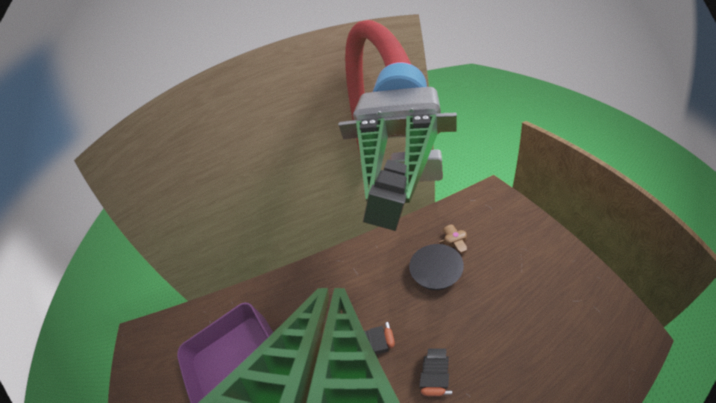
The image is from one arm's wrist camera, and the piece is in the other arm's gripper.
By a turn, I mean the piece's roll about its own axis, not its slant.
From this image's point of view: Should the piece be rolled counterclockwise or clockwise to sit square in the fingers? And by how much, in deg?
counterclockwise, 19°
